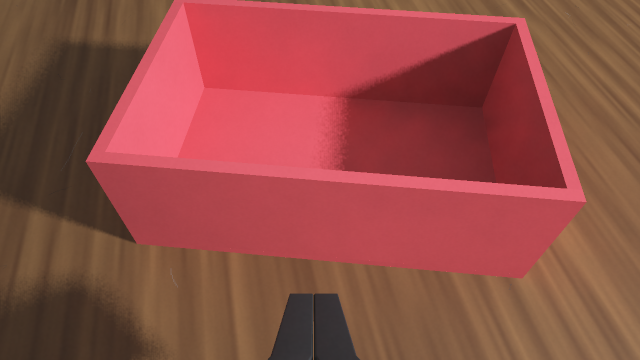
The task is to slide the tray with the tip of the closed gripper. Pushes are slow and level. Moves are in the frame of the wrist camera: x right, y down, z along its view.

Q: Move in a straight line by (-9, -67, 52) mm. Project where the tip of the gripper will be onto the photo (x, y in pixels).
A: (289, 89)

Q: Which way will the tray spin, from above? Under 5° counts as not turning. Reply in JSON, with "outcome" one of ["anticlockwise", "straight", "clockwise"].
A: {"outcome": "clockwise"}
